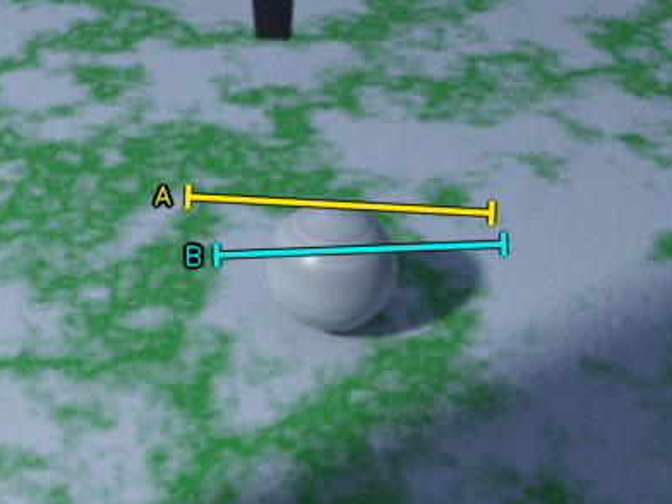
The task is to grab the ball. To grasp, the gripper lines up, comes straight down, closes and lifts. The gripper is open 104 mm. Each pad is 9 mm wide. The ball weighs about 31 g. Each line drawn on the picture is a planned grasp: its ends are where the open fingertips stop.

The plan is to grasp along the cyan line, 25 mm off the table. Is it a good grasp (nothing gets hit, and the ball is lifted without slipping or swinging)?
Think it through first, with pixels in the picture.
Open fingertips: [216, 255] and [503, 244]
Way in: clear.
The fingers overlap it by 21 mm from their tips.
Width at the pads: 44 mm
Once gripped, the pads press on it about 15° from head-on.
Weight: about 31 g
Center of mass: [331, 265], 6 mm horizontally from the middle of where it's gripped
The pads can hold that.
Answer: Yes
